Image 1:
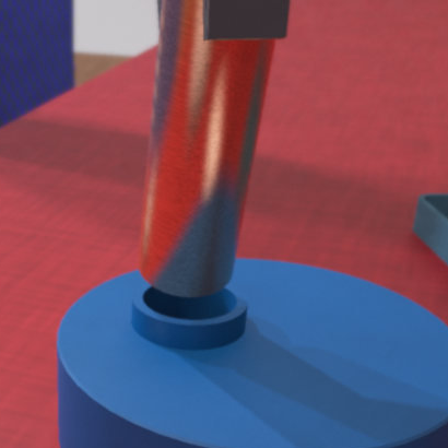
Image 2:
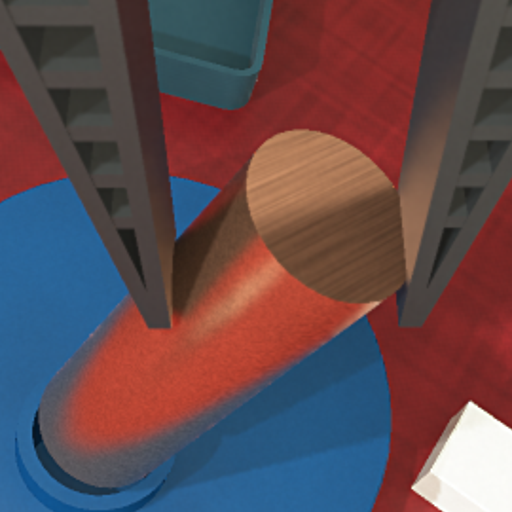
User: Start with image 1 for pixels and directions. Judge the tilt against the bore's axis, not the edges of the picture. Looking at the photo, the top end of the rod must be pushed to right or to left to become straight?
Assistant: left
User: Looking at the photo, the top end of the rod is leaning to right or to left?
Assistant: right
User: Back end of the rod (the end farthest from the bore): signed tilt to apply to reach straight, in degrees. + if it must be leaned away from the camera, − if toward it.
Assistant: 14°
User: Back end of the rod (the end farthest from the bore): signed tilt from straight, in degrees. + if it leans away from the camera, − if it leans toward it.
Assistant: -14°
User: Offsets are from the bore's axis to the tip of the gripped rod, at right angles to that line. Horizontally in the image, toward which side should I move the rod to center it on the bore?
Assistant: The right.
